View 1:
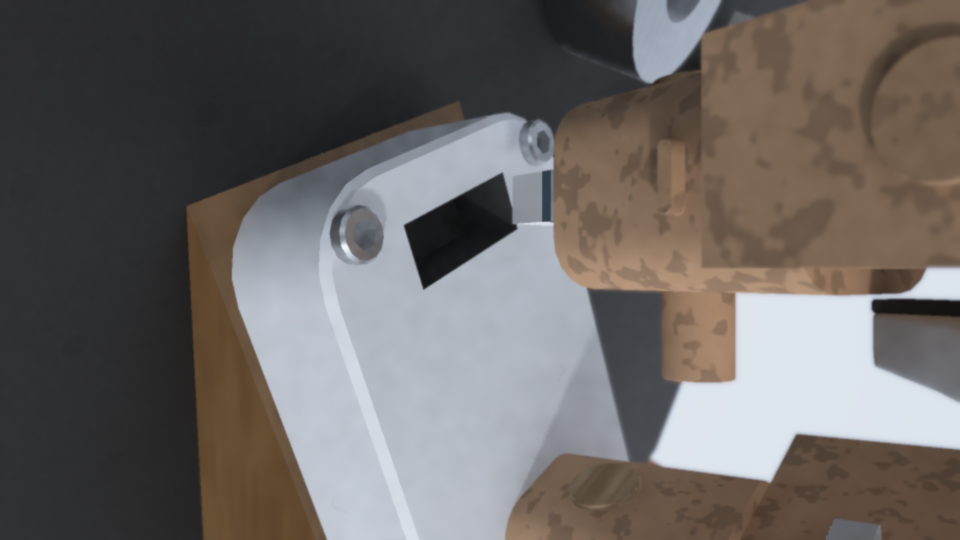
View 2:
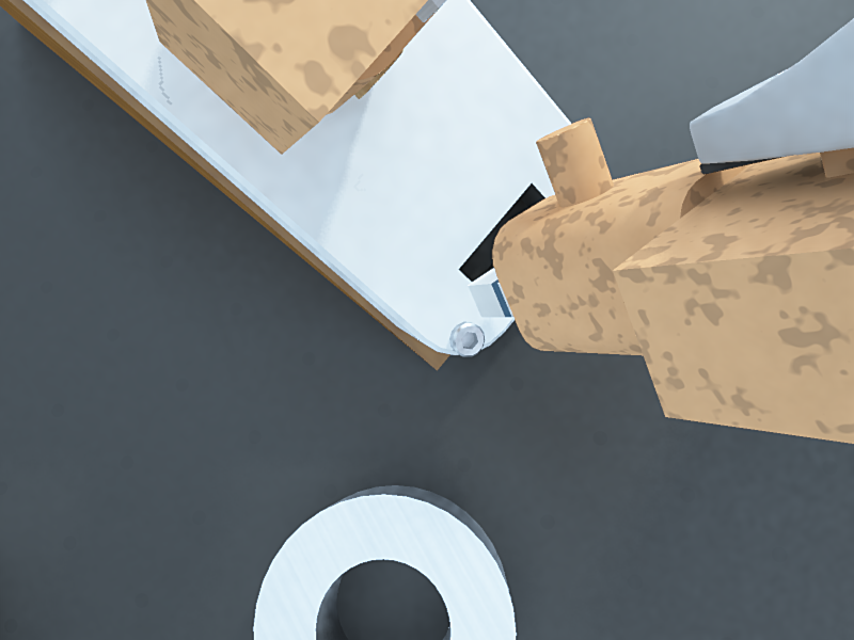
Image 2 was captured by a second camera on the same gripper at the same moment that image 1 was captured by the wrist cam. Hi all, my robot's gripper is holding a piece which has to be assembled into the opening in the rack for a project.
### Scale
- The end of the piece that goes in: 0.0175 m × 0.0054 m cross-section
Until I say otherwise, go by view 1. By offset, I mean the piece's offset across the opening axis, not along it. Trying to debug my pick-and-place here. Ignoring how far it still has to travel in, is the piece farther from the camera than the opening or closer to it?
Farther
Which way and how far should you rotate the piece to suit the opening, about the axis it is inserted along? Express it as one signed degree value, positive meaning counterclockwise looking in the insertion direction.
+23°
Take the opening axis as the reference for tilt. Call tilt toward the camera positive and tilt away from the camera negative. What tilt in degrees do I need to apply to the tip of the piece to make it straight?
+18°
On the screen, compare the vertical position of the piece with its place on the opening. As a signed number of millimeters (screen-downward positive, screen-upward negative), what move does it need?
+1.6 mm
